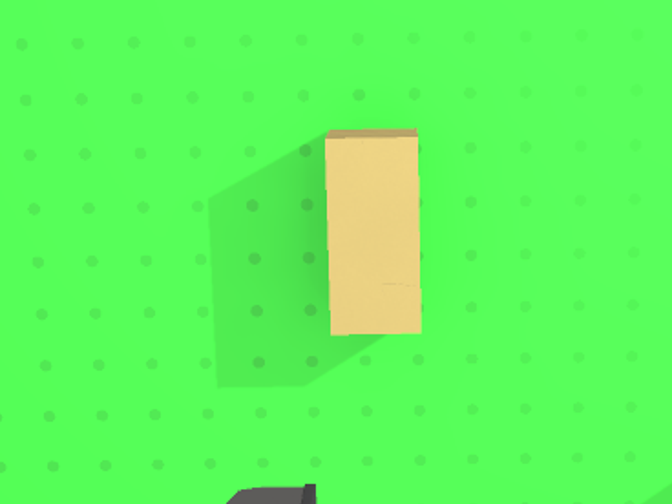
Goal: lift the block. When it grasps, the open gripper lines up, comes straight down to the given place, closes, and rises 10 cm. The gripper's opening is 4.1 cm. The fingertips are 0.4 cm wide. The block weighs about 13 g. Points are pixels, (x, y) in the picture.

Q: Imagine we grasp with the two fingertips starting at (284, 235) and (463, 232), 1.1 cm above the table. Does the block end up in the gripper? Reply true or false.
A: true
